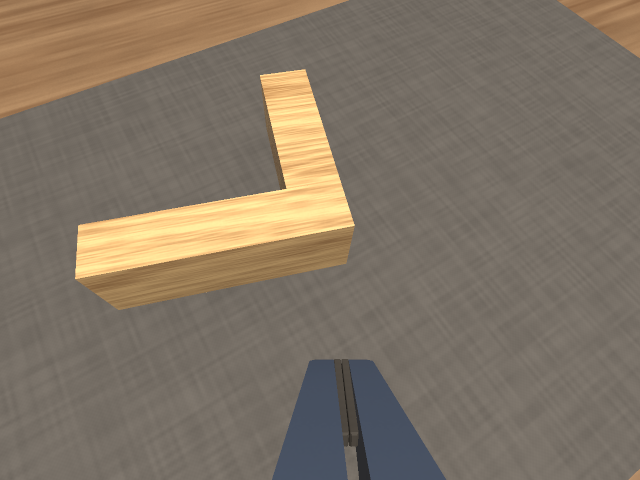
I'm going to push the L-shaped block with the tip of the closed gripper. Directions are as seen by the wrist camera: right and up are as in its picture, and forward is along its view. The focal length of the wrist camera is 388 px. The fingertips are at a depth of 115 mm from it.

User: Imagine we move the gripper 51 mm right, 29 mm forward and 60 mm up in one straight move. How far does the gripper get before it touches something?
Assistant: All the way
